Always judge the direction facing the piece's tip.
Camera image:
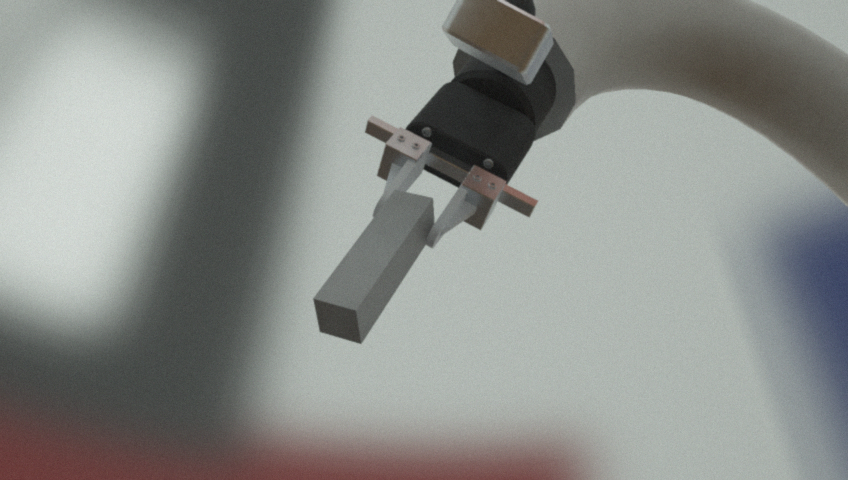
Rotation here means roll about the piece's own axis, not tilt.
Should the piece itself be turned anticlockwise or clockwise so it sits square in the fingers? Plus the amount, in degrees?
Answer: 19° clockwise
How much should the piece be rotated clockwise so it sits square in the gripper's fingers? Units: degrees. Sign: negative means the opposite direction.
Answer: +19
